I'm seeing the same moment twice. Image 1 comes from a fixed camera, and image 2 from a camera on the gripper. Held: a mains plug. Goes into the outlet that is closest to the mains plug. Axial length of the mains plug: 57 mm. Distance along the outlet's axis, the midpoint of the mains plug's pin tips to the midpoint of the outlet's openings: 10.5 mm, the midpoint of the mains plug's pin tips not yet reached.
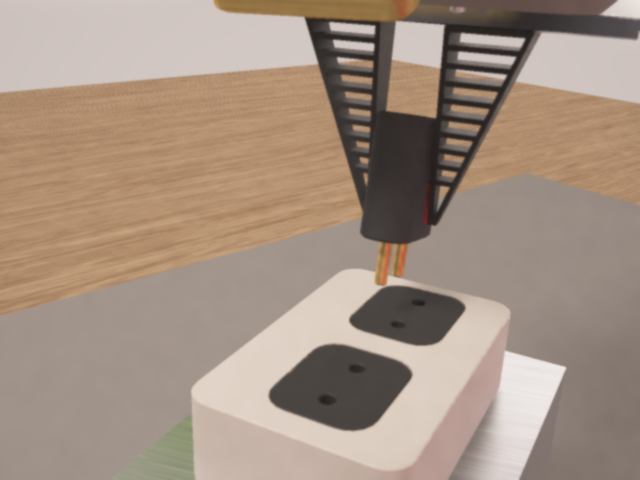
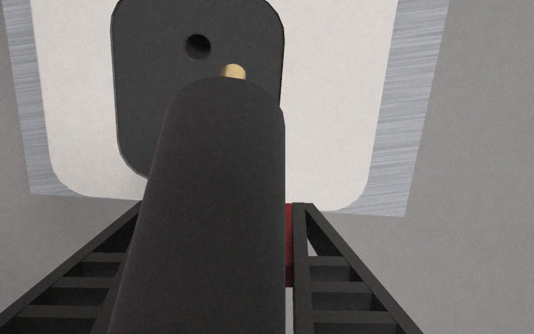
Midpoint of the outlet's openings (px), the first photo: (408, 312)
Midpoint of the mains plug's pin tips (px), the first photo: (388, 280)
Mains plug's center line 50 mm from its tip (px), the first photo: (411, 137)
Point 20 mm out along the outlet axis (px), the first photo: (413, 260)
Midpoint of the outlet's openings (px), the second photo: (197, 94)
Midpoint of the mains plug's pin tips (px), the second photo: (235, 117)
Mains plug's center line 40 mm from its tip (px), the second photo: (215, 300)
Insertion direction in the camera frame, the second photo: [0.01, -0.47, 0.88]
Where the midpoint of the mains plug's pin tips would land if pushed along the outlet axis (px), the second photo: (238, 97)
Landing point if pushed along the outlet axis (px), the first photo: (386, 307)

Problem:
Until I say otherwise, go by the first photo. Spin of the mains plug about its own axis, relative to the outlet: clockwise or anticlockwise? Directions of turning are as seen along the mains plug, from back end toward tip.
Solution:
Anticlockwise

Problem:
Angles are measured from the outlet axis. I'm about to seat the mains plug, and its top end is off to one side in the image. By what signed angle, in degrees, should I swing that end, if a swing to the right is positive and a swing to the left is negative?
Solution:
-4°

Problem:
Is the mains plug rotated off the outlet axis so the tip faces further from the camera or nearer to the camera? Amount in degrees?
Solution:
Nearer, 13°

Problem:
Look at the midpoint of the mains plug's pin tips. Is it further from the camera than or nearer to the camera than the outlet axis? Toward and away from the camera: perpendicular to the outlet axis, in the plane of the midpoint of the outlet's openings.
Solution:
Further

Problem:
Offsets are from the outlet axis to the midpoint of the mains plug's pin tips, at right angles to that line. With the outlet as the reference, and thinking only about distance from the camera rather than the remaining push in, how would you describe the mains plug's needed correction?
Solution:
Closer to the camera

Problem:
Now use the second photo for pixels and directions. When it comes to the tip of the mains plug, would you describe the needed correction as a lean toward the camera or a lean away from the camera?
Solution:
Away

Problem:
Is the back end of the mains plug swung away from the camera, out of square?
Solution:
Yes
